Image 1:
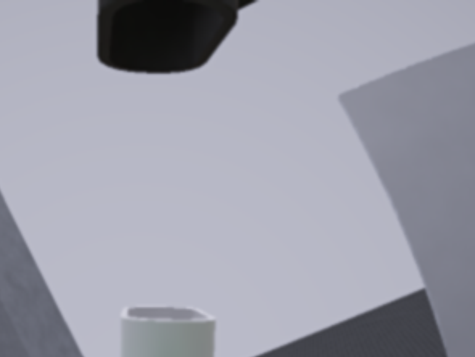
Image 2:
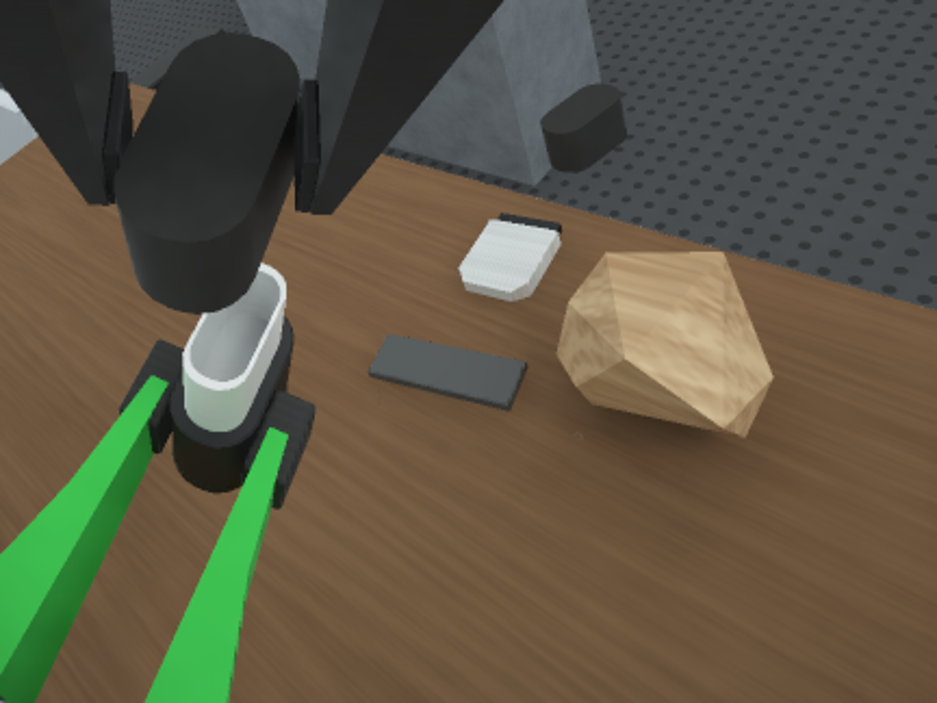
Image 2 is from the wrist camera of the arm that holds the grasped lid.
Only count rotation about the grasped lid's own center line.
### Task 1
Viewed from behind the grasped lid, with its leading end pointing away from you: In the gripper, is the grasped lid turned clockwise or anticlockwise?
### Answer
clockwise
